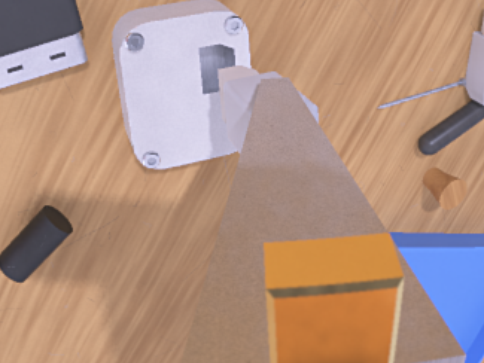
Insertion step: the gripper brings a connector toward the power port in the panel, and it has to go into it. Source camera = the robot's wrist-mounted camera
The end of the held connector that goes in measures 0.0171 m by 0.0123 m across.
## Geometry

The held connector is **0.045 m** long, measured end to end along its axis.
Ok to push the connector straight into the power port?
Yes. It's lined up and straight, so push it straight in.

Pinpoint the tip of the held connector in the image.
(238, 90)

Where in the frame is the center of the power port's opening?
(218, 68)

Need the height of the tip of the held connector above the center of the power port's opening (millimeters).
21.0

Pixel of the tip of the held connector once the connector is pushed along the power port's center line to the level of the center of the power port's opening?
(217, 68)

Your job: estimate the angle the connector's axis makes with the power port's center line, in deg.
0
